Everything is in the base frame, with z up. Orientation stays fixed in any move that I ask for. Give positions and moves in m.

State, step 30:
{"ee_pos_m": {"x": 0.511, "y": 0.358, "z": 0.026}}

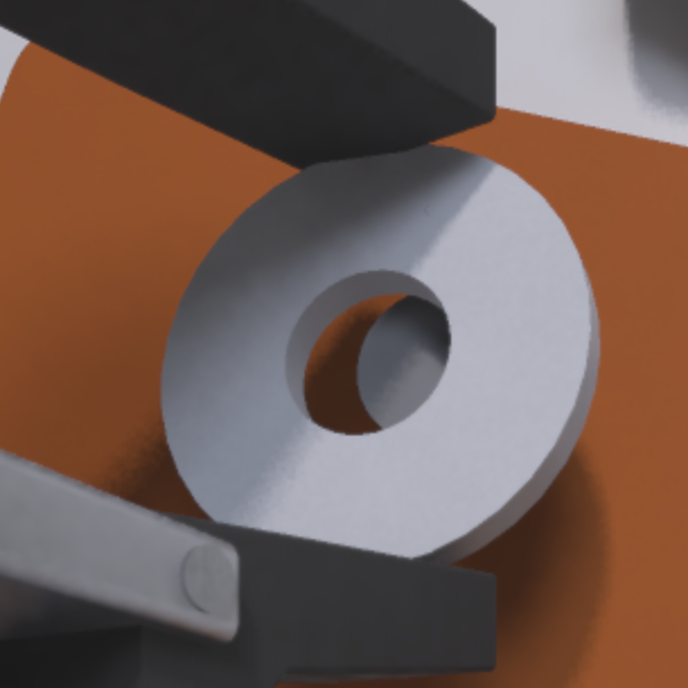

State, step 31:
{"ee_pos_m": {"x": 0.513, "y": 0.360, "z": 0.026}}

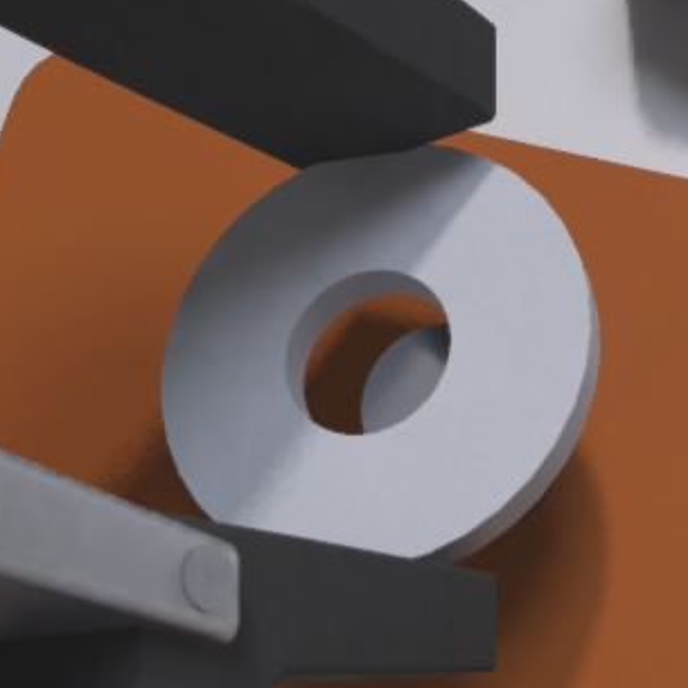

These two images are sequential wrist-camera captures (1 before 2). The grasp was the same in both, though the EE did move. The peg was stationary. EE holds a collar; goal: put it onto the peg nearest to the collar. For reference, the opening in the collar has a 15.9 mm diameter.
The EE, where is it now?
{"x": 0.513, "y": 0.360, "z": 0.026}
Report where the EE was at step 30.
{"x": 0.511, "y": 0.358, "z": 0.026}
